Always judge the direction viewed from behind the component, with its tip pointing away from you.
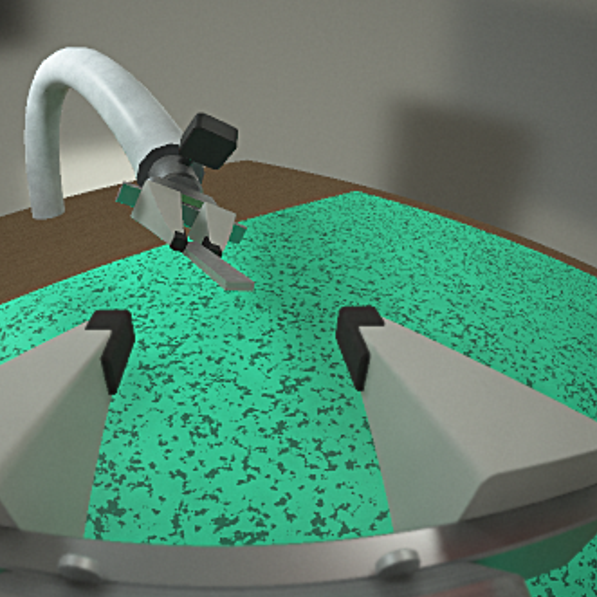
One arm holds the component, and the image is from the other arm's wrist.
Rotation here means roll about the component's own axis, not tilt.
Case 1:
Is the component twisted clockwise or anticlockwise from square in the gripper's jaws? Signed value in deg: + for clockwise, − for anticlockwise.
14
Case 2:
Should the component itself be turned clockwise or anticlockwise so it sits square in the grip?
Anticlockwise
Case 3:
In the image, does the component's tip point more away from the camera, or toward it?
Toward
